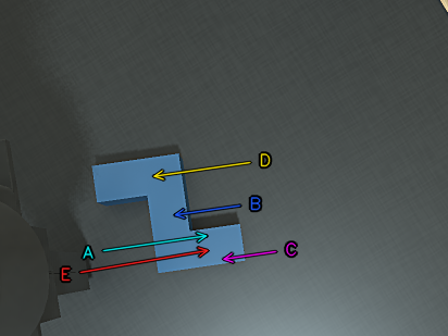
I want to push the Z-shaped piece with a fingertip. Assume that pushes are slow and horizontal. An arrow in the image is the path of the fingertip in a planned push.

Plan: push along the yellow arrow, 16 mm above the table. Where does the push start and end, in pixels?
From (250, 162) to (154, 176)

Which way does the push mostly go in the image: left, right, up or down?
left

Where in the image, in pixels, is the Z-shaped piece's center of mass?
(170, 214)

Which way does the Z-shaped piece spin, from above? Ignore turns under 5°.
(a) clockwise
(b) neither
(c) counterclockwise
c
